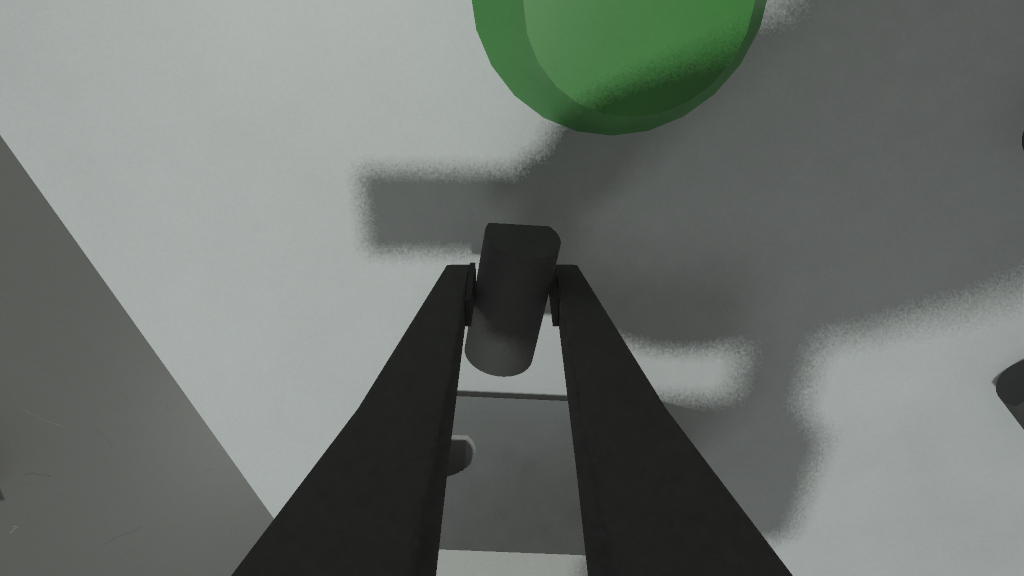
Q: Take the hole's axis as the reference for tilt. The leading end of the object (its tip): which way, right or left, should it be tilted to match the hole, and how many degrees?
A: Right, 6°

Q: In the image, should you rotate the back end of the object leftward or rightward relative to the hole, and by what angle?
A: Leftward, 6°

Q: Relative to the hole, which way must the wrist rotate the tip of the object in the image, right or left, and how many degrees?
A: Right, 6 degrees

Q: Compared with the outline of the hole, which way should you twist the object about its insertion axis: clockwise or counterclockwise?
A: Twist it clockwise.

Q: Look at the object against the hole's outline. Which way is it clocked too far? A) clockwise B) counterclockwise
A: B

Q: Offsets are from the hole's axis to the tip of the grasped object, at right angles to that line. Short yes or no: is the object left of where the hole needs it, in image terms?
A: No

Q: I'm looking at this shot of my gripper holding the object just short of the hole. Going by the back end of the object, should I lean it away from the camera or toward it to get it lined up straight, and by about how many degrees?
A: Away from the camera, 10°

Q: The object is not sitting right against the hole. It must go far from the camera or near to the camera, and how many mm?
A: Near to the camera, by 2 mm.
